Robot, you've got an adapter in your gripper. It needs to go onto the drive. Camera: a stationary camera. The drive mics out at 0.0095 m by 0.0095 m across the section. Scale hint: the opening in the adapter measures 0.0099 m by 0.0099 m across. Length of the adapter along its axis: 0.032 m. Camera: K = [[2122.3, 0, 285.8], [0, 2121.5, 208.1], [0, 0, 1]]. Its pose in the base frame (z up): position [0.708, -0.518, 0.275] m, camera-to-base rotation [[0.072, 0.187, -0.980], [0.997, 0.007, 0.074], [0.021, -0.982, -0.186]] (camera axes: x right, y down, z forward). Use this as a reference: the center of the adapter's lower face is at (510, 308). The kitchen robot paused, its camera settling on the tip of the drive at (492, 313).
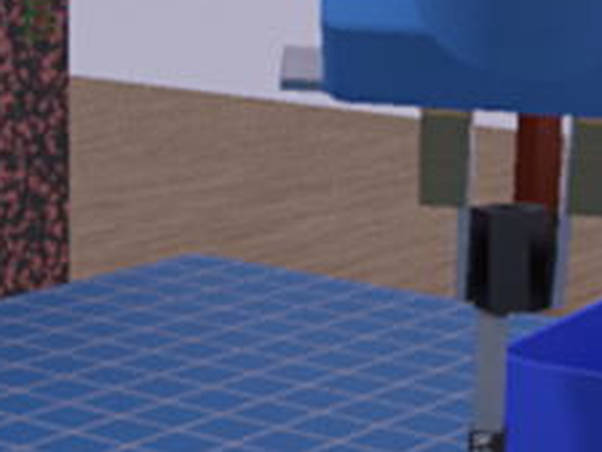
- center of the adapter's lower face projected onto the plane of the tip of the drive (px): (509, 316)
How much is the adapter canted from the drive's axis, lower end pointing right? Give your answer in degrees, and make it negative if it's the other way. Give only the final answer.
2
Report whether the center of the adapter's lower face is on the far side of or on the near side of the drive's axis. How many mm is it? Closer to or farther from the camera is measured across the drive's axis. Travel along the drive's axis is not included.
Unclear from this view: somewhere between 7.0 mm to the near side and 8.0 mm to the far side. I'd look again from closer, or from another side.
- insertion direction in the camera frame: [-0.02, 0.98, 0.19]
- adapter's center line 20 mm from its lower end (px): (510, 244)
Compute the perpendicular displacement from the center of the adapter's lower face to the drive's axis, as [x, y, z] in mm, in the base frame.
[-3.3, -4.8, 0.0]
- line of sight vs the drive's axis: 77 degrees
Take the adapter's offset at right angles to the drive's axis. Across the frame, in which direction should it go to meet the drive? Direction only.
left
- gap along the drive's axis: 2.6 mm
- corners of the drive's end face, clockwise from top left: (477, 309), (508, 311), (507, 318), (477, 316)
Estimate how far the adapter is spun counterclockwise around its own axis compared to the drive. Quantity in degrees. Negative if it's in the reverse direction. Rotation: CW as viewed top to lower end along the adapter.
-31
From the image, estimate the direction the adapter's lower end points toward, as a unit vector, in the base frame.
[0.06, 0.03, -1.00]
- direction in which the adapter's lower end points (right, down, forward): [0.01, 0.99, 0.13]
